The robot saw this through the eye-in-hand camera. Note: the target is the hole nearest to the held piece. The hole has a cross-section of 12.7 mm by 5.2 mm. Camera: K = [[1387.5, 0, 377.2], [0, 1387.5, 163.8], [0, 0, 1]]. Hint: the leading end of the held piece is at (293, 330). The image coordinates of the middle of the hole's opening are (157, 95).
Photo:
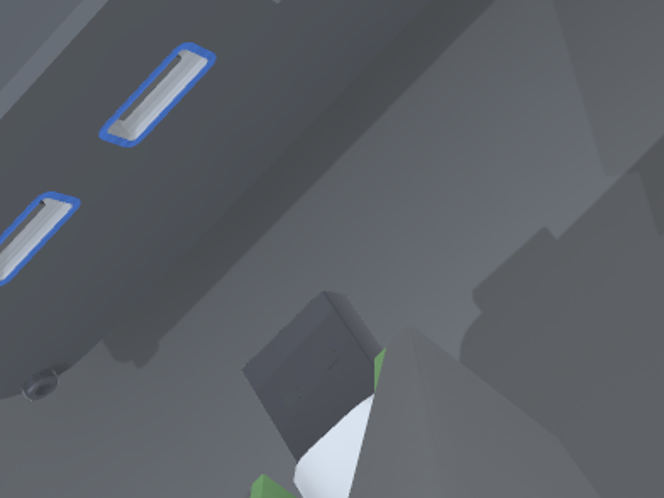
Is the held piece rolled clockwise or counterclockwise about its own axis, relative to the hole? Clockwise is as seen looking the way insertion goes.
counterclockwise

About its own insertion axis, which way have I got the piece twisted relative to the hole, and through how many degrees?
Counterclockwise, through 5 degrees.

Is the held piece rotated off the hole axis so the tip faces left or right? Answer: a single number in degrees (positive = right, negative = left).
4

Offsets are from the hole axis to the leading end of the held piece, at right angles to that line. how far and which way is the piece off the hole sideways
3.2 mm left

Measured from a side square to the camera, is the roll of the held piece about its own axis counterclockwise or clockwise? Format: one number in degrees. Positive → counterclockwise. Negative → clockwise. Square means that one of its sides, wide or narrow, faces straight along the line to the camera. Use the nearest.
26

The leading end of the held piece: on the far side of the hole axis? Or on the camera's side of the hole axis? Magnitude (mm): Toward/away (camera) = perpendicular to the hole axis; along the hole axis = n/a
camera's side, 1.5 mm

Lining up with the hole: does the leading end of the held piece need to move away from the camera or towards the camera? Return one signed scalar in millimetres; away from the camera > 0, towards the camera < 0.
1.5

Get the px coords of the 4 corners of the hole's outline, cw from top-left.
(183, 47), (209, 60), (133, 141), (104, 131)

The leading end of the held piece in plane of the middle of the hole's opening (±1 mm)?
no

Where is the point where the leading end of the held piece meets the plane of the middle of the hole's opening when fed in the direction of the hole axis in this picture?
(128, 107)

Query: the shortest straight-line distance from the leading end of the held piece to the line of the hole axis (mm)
3.6 mm
